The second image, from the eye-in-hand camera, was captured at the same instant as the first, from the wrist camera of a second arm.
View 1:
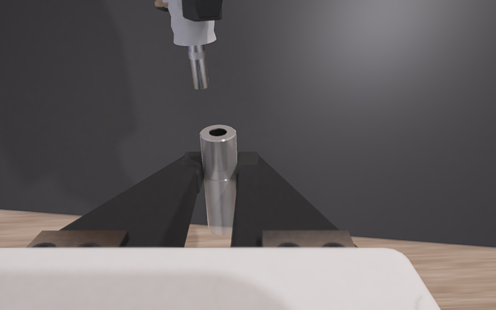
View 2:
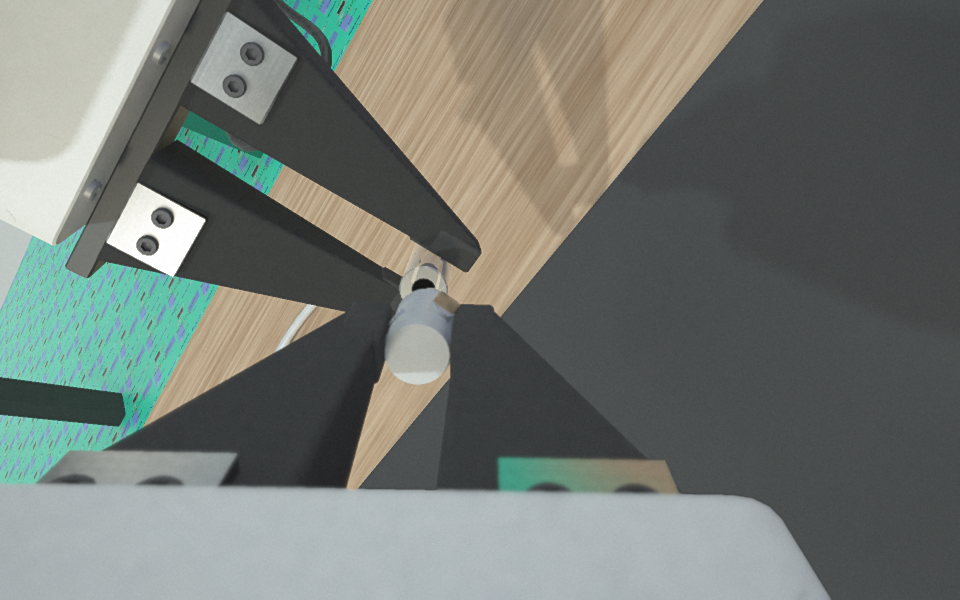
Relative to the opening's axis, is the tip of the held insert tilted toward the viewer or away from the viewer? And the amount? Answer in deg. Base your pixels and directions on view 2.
Away, 3°
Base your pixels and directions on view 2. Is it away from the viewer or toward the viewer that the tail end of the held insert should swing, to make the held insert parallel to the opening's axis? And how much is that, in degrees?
Away, 3°
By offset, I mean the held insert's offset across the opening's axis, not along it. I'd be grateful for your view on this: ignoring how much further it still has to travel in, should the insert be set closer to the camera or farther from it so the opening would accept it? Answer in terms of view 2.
farther
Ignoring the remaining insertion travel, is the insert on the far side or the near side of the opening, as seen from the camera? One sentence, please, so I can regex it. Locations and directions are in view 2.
It is on the near side.
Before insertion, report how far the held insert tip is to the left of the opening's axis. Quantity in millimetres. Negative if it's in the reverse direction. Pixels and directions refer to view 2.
-2.3
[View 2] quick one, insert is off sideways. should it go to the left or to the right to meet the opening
to the left
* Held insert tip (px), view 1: (201, 86)
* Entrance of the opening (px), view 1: (217, 132)
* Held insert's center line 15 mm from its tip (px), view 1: (194, 37)
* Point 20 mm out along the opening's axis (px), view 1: (214, 73)
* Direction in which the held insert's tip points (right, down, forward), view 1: [0.05, 0.85, 0.53]
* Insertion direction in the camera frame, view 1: [0.00, 0.86, 0.51]
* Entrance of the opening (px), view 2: (423, 289)
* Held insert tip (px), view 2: (431, 298)
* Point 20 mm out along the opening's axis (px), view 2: (415, 318)
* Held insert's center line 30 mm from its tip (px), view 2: (419, 344)
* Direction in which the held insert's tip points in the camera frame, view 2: [-0.01, -0.28, 0.96]
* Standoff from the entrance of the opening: 15.5 mm
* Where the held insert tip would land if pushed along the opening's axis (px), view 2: (436, 277)
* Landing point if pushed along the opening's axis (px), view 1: (204, 131)
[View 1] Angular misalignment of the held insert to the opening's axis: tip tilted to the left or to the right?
Right
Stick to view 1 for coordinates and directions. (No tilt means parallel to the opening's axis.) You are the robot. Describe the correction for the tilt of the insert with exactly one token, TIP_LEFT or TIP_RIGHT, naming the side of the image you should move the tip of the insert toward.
TIP_LEFT
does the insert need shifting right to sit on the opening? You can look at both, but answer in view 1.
yes
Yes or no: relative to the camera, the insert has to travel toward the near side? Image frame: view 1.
Yes
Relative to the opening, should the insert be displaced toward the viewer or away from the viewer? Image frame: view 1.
Toward the viewer
